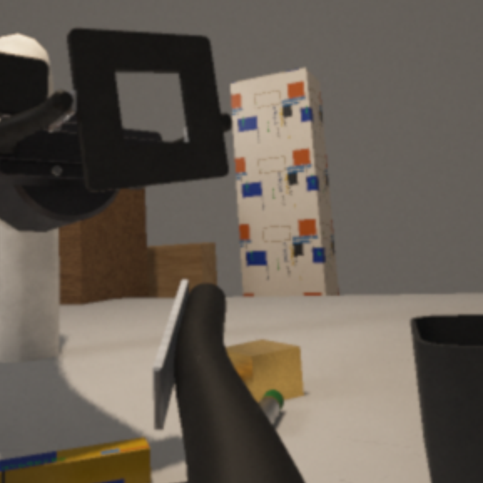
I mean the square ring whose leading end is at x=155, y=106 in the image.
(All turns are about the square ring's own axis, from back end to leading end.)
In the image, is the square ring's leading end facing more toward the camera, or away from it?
toward

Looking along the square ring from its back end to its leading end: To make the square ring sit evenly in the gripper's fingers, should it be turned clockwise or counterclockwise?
counterclockwise

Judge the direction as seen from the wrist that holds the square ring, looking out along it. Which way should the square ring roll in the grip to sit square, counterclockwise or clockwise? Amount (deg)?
counterclockwise, 8°
